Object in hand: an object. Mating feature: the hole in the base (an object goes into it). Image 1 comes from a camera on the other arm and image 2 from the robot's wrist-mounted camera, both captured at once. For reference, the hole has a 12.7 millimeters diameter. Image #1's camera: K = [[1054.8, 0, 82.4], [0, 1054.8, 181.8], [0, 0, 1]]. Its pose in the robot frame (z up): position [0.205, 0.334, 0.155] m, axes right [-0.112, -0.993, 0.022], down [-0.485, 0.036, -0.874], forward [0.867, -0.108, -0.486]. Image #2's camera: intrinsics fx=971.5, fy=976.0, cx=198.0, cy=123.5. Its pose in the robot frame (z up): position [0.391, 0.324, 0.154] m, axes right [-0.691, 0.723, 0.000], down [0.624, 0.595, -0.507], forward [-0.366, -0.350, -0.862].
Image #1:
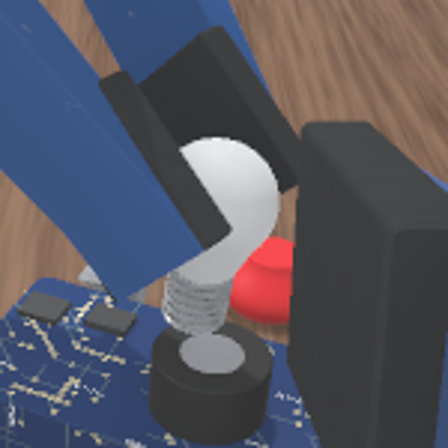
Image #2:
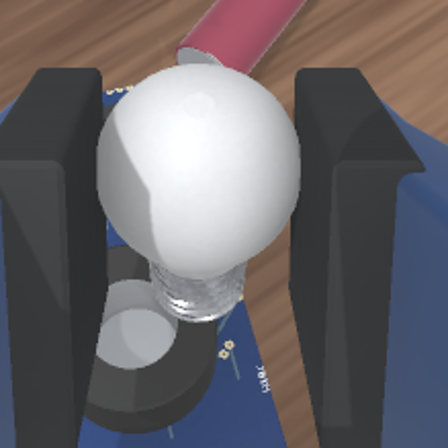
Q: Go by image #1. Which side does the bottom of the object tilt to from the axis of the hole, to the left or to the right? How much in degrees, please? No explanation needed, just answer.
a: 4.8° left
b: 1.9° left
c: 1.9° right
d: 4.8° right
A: a
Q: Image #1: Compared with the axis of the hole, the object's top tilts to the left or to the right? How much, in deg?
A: Right, 4.8°
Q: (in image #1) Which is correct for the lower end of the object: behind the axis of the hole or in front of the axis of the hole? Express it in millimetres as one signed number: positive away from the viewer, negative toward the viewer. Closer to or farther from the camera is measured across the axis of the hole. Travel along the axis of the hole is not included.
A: -8
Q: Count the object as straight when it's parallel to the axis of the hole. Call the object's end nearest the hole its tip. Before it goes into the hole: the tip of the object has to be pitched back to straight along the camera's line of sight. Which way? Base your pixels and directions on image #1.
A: Toward the lens
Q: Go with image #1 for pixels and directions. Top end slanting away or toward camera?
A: toward
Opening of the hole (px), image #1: (212, 353)
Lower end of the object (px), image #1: (193, 314)
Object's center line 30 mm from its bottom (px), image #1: (220, 178)
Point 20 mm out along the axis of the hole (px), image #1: (220, 268)
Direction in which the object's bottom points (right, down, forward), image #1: [-0.10, 0.84, 0.54]
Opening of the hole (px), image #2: (131, 323)
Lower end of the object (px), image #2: (197, 280)
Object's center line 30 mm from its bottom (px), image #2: (198, 142)
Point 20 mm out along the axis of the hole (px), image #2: (121, 267)
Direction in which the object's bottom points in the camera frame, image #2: [0.00, 0.59, 0.81]
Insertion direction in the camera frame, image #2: [0.00, 0.51, 0.86]
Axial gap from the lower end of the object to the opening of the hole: 15 mm
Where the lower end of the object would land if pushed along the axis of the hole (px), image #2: (197, 319)
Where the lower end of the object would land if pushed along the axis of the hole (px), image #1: (187, 376)
